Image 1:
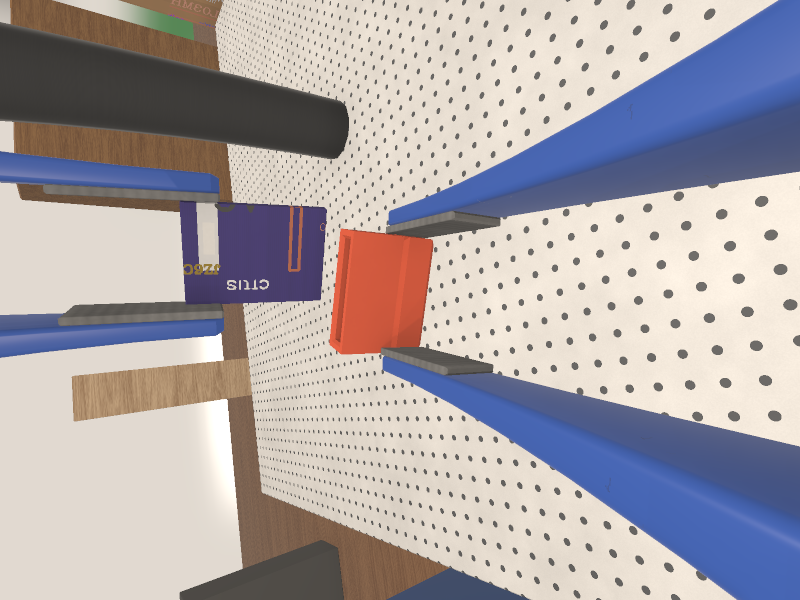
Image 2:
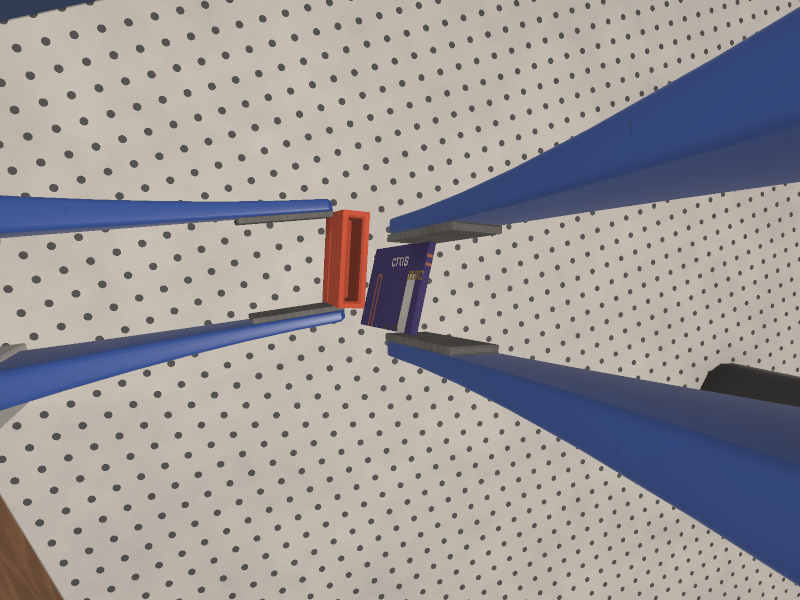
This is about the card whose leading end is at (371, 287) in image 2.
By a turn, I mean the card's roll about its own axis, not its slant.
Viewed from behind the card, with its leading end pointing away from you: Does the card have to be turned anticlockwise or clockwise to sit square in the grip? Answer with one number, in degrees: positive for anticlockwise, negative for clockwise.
12
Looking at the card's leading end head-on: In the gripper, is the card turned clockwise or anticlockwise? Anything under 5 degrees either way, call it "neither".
Anticlockwise
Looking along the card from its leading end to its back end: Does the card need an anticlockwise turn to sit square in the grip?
No
